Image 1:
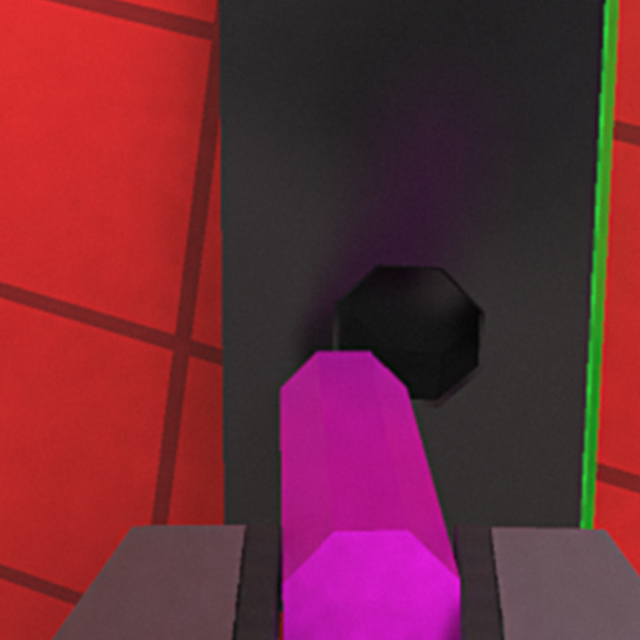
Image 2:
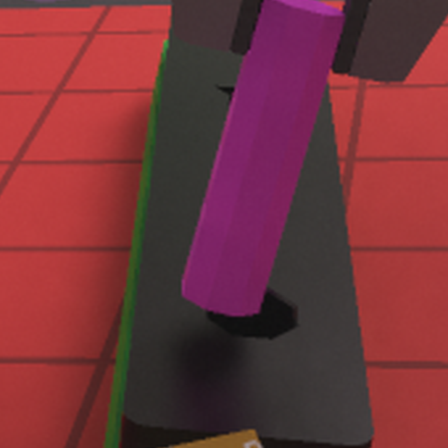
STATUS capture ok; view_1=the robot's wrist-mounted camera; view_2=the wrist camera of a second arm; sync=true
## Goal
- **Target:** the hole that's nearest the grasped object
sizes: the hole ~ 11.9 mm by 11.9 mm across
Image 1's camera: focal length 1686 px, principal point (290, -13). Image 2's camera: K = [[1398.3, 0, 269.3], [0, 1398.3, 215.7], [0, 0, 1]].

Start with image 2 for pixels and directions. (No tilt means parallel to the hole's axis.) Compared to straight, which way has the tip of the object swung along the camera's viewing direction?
Toward the camera

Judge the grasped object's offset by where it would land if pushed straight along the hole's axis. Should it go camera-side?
No.

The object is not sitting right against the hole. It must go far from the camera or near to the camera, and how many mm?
Far from the camera, by 5 mm.

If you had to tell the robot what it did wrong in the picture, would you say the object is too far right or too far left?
I'd say it's too far left.

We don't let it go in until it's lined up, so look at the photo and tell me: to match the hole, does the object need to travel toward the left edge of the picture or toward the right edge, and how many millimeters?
Toward the right edge, 5 mm

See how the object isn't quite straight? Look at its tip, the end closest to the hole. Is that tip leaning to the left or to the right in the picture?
Left

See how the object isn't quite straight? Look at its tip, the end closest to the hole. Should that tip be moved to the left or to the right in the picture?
Right
